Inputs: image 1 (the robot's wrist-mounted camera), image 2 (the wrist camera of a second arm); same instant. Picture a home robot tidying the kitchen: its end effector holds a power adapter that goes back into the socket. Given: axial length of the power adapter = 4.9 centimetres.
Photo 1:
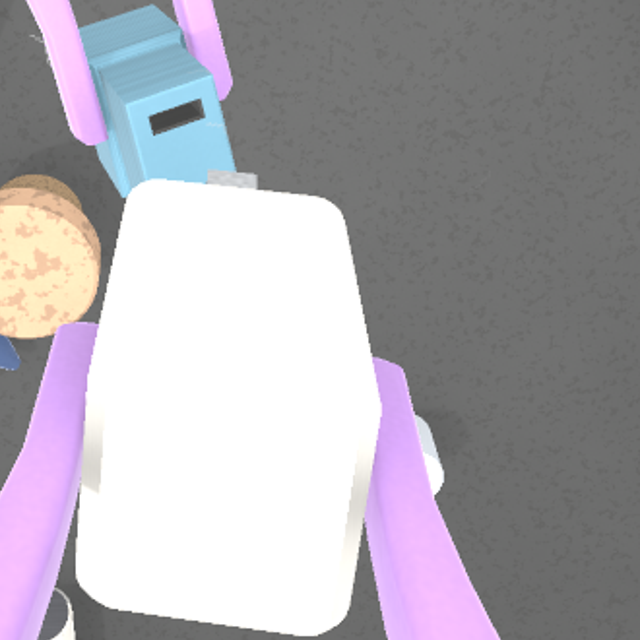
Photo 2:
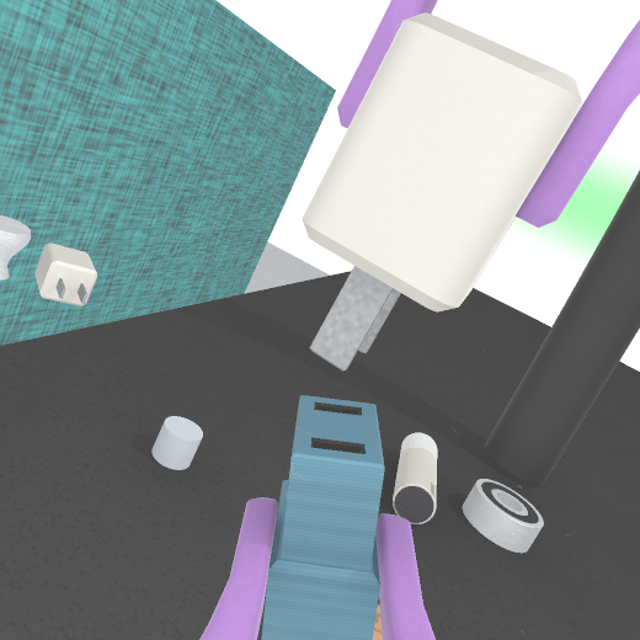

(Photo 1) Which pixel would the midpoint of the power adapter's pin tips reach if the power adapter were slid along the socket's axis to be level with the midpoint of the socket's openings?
(201, 186)

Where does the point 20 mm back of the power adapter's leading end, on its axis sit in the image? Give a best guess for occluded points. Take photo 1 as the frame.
(225, 309)

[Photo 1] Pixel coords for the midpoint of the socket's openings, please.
(187, 157)

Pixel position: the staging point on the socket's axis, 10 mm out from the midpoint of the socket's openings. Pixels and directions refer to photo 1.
(211, 186)

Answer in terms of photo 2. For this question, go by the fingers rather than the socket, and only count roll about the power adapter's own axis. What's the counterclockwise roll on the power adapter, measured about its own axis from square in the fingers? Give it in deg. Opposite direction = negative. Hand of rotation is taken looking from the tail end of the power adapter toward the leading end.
0.0

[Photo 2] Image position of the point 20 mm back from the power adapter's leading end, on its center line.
(400, 242)

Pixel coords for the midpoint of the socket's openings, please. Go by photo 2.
(338, 426)

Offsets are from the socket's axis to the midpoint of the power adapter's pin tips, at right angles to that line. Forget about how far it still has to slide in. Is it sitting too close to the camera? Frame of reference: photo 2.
No

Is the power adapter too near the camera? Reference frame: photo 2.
No

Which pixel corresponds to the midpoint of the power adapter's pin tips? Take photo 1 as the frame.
(227, 218)

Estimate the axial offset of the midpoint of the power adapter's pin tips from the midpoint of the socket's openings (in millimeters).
10.3

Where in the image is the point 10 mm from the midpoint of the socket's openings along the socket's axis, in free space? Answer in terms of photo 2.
(345, 365)

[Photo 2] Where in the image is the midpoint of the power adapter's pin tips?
(339, 351)

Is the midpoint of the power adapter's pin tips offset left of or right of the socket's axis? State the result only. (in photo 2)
Left

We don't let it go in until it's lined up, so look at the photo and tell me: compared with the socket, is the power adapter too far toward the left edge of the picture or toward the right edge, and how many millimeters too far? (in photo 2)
Toward the left edge, 1.2 mm

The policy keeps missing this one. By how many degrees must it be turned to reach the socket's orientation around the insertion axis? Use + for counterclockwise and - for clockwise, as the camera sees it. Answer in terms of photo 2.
18.0°

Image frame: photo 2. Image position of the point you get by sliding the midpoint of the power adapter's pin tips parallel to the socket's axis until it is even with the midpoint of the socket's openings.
(332, 411)

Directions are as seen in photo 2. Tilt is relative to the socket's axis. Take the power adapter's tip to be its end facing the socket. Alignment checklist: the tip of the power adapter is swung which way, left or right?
left

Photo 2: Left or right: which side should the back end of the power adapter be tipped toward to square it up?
Left
